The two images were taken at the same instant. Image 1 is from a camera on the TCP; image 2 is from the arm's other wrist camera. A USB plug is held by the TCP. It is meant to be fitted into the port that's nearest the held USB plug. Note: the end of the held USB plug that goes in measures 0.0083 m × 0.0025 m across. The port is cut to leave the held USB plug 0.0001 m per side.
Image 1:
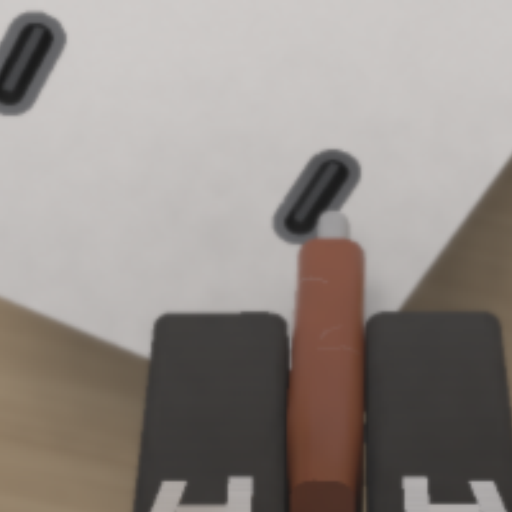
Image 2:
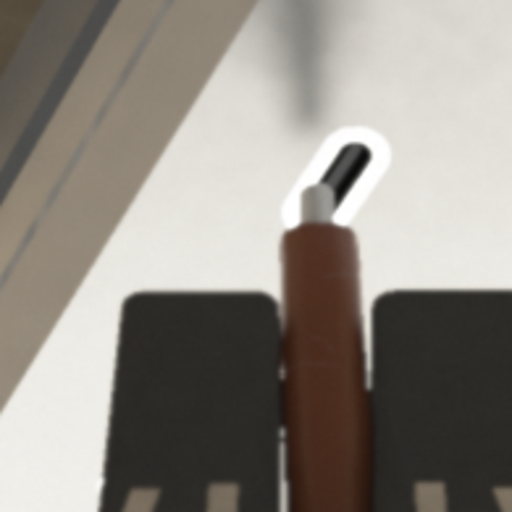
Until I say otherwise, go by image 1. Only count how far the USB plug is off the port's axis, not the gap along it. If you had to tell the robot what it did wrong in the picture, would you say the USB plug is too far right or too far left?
I'd say it's too far right.
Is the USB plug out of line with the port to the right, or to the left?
right
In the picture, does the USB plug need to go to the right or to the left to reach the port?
It needs to go to the left.
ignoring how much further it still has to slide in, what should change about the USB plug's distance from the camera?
make it closer
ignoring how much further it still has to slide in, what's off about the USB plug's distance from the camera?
it's too far
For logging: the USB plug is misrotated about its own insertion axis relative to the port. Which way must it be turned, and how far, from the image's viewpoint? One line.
clockwise 29 degrees
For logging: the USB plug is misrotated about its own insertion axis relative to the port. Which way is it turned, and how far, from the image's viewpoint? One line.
counterclockwise 29 degrees
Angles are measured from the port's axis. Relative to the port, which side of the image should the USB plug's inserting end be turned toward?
Left
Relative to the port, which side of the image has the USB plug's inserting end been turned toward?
Right
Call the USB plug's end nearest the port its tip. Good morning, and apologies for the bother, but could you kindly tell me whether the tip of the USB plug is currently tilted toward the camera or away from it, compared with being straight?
Away
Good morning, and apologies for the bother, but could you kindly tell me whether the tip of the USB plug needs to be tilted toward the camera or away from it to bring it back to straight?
Toward
